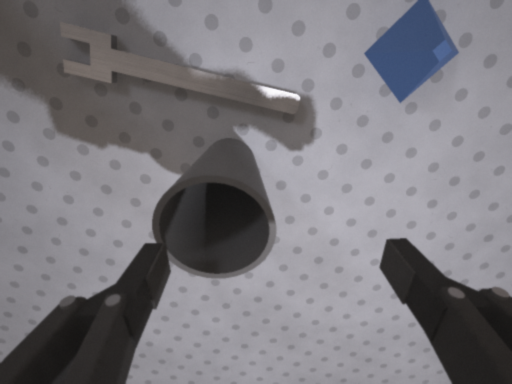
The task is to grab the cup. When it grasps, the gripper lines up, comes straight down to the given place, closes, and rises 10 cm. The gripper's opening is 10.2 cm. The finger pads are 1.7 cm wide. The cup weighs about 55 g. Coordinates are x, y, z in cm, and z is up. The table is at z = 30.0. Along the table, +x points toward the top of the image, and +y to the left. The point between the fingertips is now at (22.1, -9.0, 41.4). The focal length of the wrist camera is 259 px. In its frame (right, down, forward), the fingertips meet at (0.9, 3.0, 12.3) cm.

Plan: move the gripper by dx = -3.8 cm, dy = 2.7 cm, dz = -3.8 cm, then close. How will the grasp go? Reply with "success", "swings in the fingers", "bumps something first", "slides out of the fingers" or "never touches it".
never touches it
